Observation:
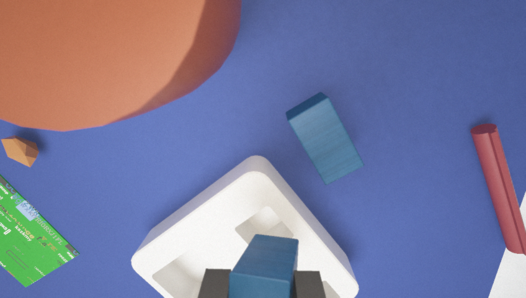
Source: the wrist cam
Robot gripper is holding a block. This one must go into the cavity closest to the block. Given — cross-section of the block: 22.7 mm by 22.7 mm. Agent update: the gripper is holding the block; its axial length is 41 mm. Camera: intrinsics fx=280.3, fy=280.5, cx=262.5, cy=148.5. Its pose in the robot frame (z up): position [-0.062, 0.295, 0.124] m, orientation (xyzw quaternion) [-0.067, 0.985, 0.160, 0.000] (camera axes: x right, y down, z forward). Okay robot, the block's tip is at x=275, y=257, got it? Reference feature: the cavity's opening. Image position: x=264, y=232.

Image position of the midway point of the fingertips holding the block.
x=262, y=284
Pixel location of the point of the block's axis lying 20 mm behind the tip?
x=268, y=278
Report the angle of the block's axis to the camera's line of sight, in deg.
26
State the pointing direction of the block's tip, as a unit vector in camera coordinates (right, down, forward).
[0.20, -0.06, 0.98]
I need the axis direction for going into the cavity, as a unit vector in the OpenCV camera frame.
[0.02, -0.31, 0.95]
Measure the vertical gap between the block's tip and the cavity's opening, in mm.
14.6
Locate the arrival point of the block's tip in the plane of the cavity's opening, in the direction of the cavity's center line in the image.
x=274, y=239
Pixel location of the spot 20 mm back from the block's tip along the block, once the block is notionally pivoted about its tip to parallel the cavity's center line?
x=276, y=289
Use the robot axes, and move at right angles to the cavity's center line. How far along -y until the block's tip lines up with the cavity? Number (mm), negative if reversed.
3.9
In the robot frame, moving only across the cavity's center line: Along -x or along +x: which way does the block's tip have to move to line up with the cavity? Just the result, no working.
+x
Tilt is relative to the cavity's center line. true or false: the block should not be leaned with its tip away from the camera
true
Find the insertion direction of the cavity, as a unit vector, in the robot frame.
[0.00, 0.00, -1.00]
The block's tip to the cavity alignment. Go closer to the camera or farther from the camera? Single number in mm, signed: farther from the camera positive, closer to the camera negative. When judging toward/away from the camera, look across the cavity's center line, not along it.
-4.8
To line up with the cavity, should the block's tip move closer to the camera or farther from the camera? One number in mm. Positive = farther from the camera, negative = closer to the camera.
-4.8
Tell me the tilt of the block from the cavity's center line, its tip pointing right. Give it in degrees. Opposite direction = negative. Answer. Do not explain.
10
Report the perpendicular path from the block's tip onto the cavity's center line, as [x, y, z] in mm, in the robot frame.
[6.6, -3.9, 0.0]
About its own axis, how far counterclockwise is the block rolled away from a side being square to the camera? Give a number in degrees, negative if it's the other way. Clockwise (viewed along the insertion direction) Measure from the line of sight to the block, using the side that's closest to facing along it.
17
